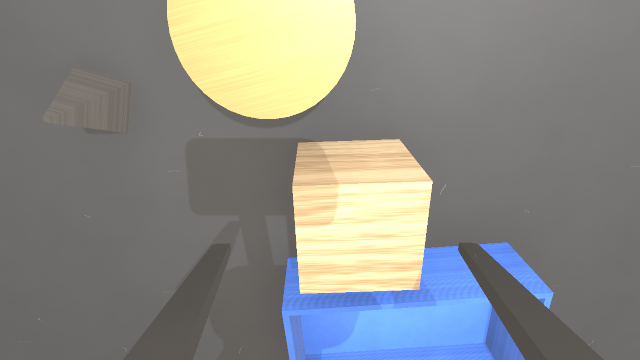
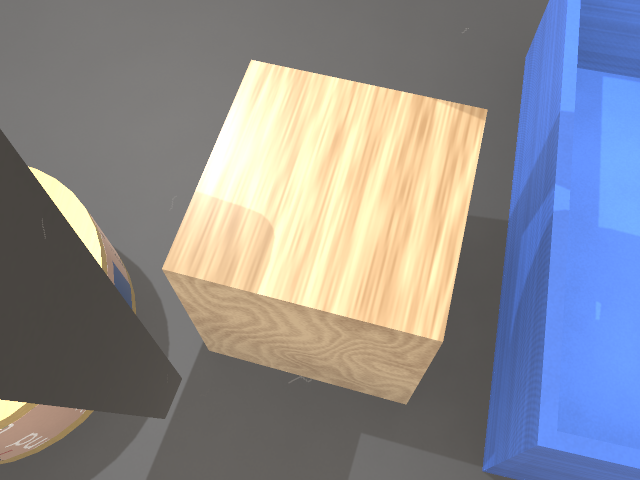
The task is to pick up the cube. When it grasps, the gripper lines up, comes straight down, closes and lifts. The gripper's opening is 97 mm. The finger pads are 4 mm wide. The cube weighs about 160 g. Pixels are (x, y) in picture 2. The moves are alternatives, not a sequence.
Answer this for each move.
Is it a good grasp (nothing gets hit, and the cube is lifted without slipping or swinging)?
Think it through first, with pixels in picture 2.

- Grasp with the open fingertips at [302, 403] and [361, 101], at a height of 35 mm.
Way in: clear.
The fingers overlap it by 29 mm from their tips.
Width at the pads: 64 mm
Once gripped, the pads press on it about 5° from head-on.
Weight: about 160 g
Center of mass: [333, 242], 1 mm horizontally from the middle of where it's gripped
The pads can hold that.
Answer: Yes

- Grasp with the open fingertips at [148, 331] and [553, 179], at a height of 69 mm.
Way in: clear.
Between the pads: nothing. They close 5 mm short of it.
Answer: No
